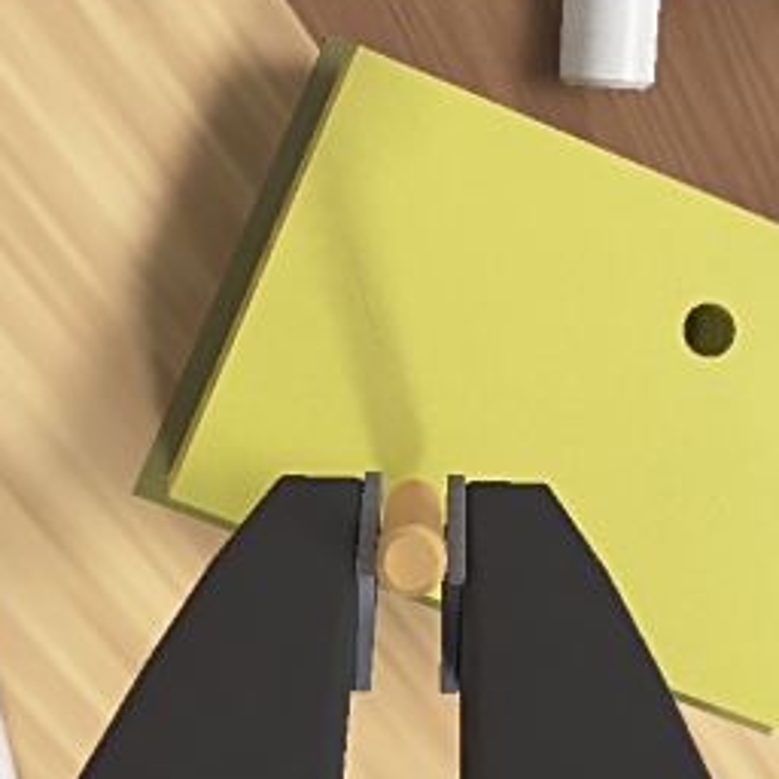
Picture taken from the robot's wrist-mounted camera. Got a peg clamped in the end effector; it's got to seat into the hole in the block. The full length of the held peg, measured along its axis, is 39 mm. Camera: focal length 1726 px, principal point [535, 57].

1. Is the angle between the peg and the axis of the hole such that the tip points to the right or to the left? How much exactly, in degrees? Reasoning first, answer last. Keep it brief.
Tip at [413, 507]
30 mm back along its center line: [411, 546]
If it were straight, that would be at [464, 552]
The difference has a component of 51.8 px to the left
At about 12.02 px/mm, that's 51.8 / 12.02 = 4.3 mm
Its back end leans asin(4.3 / 30) = 8° that way, so its tip points to the right
Answer: right, 8°
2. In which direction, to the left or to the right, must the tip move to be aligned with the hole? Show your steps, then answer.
Tip at [413, 507], hole at [709, 330]
Gap along the axis ≈ 2.4 mm
Pushed straight in, it lands at [410, 504]
Its miss has a component of 299.5 px to the left
Scale that way ≈ 9.44 px/mm
Offset = 299.5 / 9.44 = 31.7 mm
Answer: right
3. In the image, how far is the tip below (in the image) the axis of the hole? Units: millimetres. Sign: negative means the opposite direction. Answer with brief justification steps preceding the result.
Tip at [413, 507], hole at [709, 330]
Gap along the axis ≈ 2.4 mm
Pushed straight in, it lands at [410, 504]
Its miss has a component of 169.5 px toward the bottom of the picture
Scale that way ≈ 9.86 px/mm
Offset = 169.5 / 9.86 = 17.2 mm
Answer: +17.2
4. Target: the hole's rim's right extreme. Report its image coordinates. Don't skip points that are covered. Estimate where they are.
[735, 330]
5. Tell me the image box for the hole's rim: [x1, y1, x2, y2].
[682, 302, 735, 358]
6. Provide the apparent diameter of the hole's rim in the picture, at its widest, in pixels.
56 px
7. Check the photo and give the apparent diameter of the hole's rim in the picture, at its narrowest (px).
53 px
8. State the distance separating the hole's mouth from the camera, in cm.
18.6 cm
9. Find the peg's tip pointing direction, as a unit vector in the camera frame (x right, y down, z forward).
[-0.06, 0.15, 0.99]
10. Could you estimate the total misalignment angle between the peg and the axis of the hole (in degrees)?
8°
